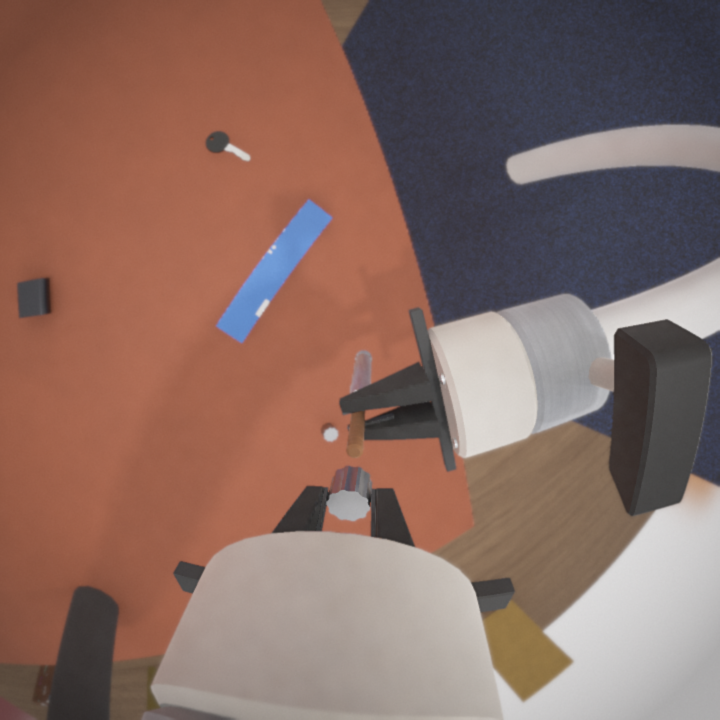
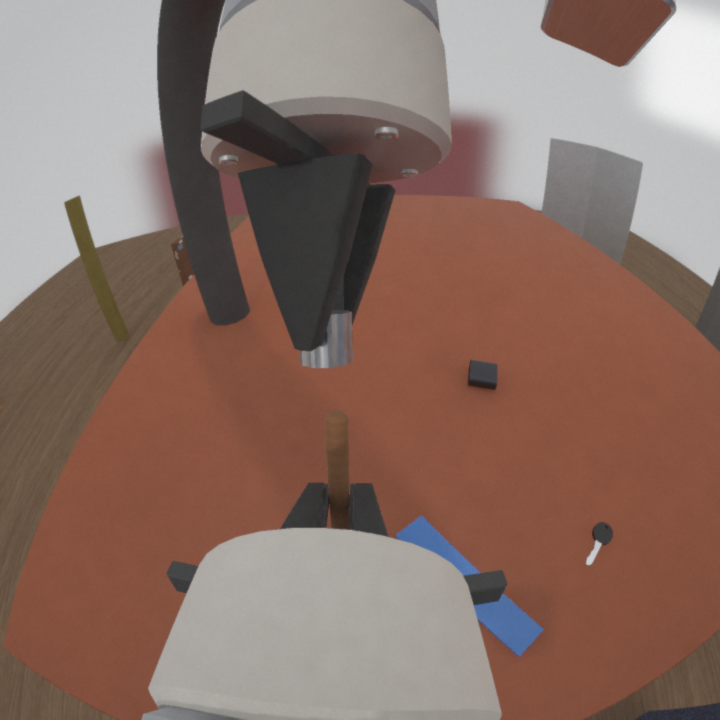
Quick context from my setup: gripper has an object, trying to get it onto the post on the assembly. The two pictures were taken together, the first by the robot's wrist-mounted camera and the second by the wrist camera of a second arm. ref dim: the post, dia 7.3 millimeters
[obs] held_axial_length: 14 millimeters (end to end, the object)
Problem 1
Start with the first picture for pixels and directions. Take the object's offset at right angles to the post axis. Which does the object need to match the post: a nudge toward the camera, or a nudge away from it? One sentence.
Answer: It needs a nudge toward the camera.
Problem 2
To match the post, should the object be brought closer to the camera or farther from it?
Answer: Closer
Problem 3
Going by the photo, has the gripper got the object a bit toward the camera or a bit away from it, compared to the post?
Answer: A bit away from the camera, 3 mm.
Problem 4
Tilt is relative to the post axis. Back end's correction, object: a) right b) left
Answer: a
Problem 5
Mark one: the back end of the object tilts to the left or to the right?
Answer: left
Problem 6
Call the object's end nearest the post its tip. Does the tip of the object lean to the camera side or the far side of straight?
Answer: It leans to the camera side, by 2°.
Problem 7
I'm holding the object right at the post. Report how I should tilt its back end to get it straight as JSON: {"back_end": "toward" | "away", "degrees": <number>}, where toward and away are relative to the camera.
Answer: {"back_end": "toward", "degrees": 2}
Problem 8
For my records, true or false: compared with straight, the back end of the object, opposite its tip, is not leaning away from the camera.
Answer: False
